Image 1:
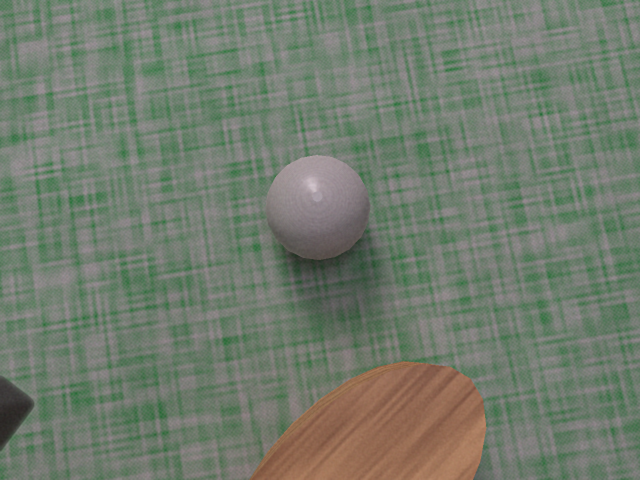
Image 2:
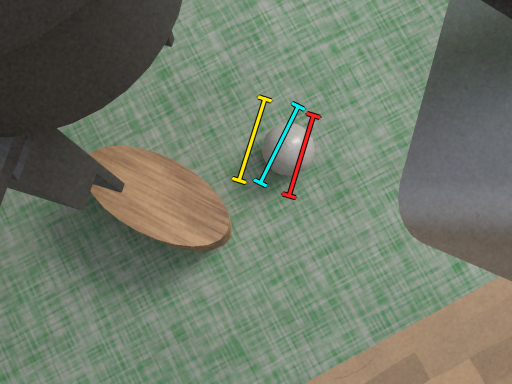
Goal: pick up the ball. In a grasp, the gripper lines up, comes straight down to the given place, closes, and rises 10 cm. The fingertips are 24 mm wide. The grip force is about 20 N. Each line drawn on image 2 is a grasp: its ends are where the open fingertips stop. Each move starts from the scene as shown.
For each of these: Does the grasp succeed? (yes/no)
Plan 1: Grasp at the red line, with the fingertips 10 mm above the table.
yes
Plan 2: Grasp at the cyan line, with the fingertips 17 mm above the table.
yes
